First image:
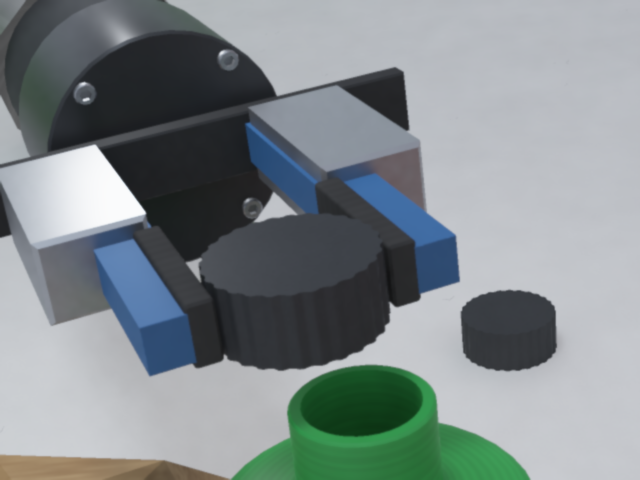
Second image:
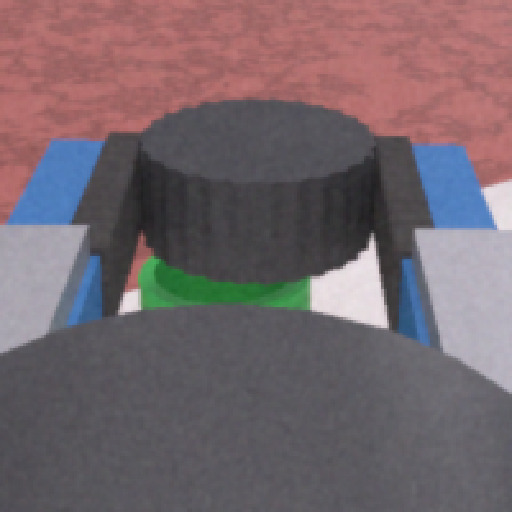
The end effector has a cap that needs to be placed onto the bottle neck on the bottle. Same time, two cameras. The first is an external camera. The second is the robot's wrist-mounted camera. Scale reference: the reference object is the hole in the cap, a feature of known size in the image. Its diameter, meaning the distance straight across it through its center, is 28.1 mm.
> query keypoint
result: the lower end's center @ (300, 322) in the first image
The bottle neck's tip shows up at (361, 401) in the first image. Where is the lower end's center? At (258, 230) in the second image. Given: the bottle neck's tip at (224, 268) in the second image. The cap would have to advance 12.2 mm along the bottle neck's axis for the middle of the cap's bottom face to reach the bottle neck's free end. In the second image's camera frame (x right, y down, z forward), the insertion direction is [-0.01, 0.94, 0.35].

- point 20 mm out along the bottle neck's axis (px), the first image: (350, 302)
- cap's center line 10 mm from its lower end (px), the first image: (293, 273)
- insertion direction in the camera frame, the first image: [0.10, 0.90, 0.42]
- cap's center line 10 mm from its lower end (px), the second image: (258, 164)
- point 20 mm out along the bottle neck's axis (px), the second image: (221, 149)
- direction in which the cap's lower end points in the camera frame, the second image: [-0.03, 0.94, 0.35]
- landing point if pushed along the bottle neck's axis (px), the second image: (259, 305)
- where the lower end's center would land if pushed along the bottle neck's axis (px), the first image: (308, 381)

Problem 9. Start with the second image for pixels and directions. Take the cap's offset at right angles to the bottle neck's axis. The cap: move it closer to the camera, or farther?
Farther

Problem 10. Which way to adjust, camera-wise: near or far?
Far.

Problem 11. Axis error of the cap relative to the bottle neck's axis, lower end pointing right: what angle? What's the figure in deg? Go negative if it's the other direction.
-1.3

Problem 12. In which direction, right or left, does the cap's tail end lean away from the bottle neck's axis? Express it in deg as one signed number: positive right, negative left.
1.3

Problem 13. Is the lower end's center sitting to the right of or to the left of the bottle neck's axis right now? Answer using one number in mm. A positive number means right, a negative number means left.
5.1

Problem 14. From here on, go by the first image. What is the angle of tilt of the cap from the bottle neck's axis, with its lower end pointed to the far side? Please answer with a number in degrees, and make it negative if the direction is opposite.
0.5

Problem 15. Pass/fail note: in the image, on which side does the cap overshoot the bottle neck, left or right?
Left

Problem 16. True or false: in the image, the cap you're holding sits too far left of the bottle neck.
True

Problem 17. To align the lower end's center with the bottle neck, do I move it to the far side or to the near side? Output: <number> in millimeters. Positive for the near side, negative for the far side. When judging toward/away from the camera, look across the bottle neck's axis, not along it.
9.2

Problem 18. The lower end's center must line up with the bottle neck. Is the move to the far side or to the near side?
near side

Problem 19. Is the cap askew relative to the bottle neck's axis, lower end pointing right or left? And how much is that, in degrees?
right, 1.3°
